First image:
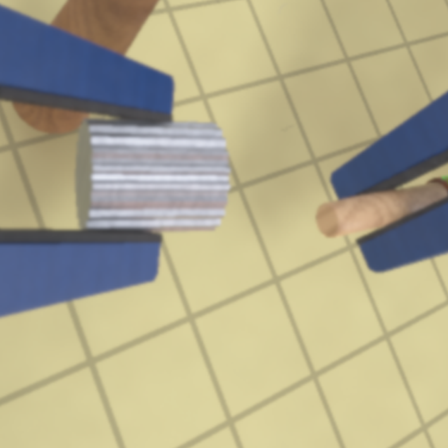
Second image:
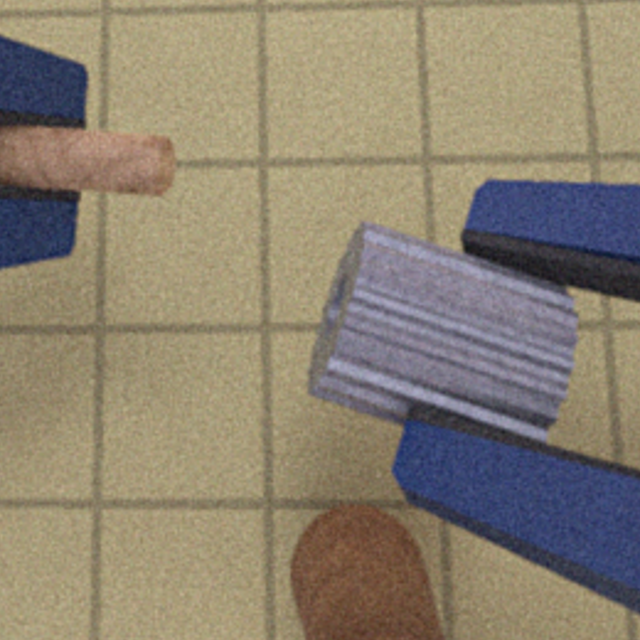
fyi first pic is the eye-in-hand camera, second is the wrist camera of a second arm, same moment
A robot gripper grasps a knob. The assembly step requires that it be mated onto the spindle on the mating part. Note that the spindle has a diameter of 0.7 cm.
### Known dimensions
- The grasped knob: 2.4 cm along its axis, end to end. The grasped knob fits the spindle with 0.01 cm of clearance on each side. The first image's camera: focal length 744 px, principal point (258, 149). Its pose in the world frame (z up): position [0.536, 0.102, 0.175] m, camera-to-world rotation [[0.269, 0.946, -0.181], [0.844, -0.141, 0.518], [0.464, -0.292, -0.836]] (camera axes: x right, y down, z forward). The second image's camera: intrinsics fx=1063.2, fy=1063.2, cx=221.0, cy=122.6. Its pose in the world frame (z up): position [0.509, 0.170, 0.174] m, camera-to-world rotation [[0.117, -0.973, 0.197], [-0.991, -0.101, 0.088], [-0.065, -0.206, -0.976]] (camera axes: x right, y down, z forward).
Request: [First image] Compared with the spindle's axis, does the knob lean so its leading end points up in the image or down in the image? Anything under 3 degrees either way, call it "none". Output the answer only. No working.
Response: Down
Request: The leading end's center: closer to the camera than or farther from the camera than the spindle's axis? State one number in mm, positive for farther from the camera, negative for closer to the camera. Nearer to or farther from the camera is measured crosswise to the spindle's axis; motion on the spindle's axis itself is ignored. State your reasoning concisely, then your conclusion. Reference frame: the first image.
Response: The first image: leading end at (211, 176), spindle at (327, 220)
The second image: leading end at (335, 306), spindle at (167, 166)
Let g be the gap along the axis, d the offset away from the first image's camera, and s the offset downward in the first image
s ≈ -11.9 mm
In the first image it looks 19.1 mm out along the axis: 0.68 g + 0.73 d + 0.04 s = 19.1
In the second image it looks 19.8 mm out along the axis: 0.94 g + 0.31 d + 0.1 s = 19.8
Solving: g = 19.5 mm, d = 8.7 mm
So: 8.7
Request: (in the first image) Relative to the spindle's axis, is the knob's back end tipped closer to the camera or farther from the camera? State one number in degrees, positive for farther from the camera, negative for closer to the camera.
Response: 20
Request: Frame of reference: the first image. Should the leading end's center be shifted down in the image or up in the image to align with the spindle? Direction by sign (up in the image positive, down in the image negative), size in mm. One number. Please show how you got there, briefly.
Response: Leading end at (211, 176), spindle at (327, 220)
Gap along the axis ≈ 19.3 mm
Pushed straight on, it lands at (285, 166)
Its miss has a component of 60.1 px up in the image
Scale that way ≈ 5.05 px/mm
Offset = 60.1 / 5.05 = 11.9 mm
So: -11.9
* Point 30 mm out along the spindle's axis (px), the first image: (206, 246)
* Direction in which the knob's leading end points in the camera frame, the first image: [0.93, 0.02, 0.38]
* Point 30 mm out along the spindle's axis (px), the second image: (438, 186)
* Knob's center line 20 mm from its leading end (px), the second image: (507, 364)
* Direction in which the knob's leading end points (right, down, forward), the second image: [-0.95, -0.32, 0.02]
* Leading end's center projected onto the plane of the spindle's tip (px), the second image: (171, 288)
